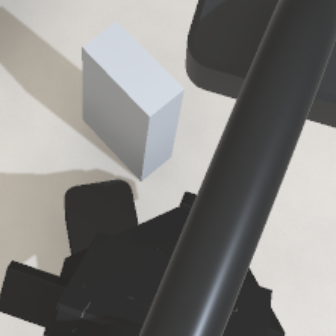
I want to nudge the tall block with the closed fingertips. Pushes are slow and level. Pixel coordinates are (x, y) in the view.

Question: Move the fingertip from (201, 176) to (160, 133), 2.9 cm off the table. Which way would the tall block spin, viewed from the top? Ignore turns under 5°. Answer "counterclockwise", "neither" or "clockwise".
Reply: neither
